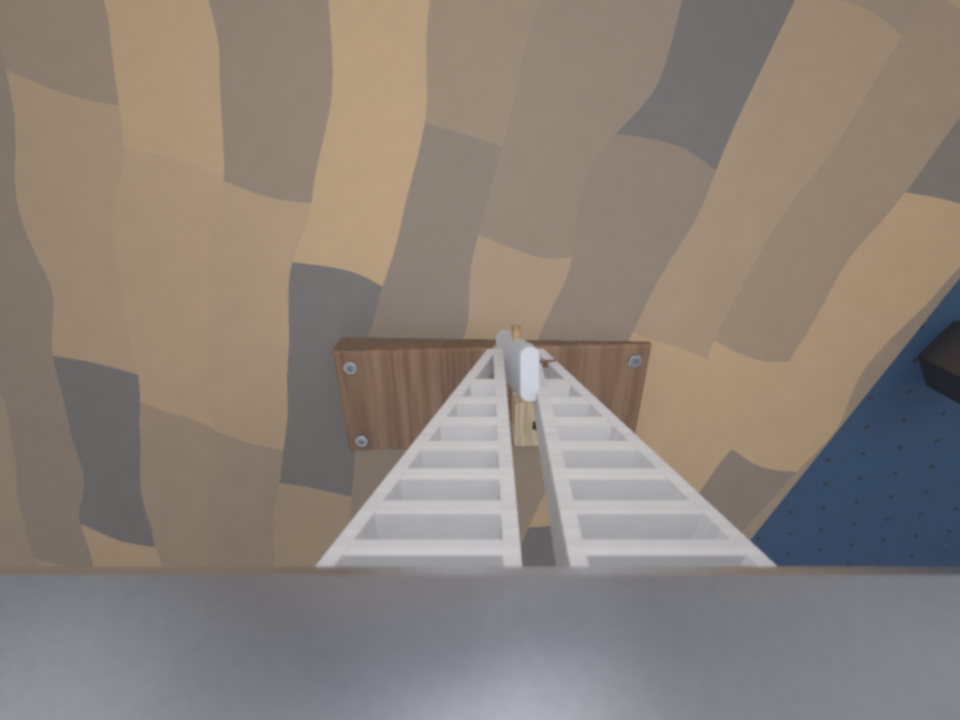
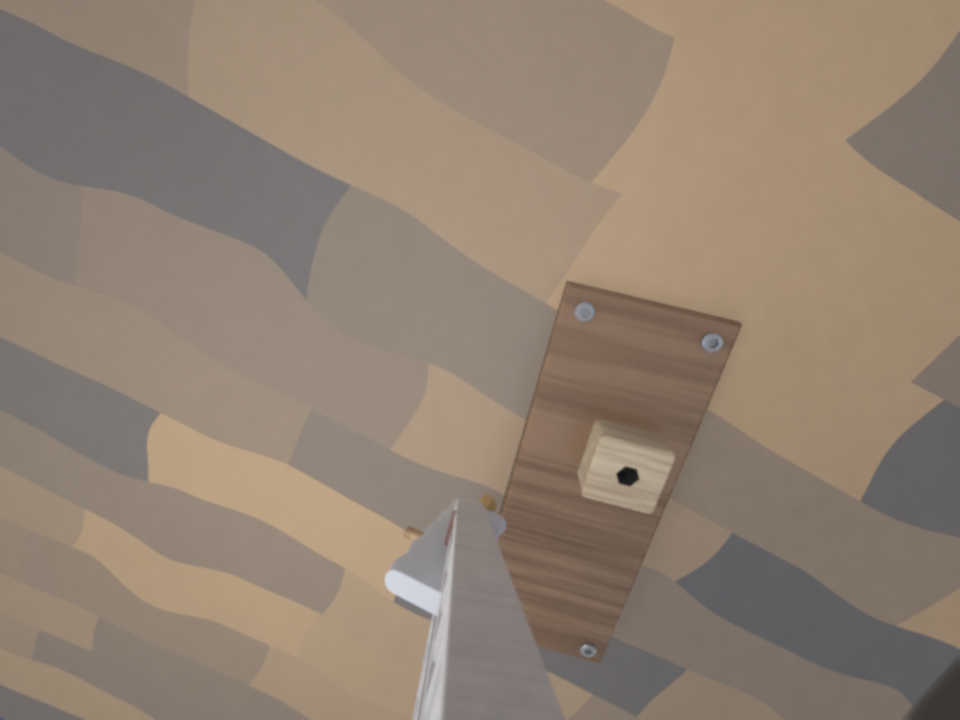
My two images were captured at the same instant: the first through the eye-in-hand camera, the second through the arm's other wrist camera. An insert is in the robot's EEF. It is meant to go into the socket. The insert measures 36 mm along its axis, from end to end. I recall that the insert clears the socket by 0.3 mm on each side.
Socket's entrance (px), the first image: (539, 425)
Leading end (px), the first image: (499, 349)
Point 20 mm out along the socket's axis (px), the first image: (550, 463)
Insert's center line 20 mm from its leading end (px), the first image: (514, 361)
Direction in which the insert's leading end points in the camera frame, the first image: [-0.15, -0.20, 0.97]
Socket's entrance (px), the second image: (627, 476)
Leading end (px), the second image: (488, 502)
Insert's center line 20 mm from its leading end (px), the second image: (455, 545)
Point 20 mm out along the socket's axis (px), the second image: (649, 532)
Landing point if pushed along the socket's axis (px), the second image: (489, 495)
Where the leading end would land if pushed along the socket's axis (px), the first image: (498, 345)
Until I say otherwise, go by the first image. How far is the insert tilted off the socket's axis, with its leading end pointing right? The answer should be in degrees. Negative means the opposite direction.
-9
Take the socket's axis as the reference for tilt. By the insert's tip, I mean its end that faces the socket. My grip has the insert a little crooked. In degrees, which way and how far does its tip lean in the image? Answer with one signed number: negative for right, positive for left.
9°
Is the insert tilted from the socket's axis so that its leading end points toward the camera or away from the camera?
Away
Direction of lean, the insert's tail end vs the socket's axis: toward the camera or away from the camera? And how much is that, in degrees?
Toward, 13°
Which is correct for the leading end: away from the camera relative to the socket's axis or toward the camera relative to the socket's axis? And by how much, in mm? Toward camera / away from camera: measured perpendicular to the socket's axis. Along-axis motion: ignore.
Toward, 32.5 mm
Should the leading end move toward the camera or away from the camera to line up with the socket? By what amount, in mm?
Away, 32.5 mm
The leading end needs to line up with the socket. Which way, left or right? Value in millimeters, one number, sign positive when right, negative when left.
6.1
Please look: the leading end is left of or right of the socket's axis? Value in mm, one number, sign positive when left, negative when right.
6.1
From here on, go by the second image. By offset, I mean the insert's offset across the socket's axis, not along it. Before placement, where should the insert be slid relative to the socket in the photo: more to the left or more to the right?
It should be slid more to the right.
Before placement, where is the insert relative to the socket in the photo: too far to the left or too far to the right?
It's too far to the left.
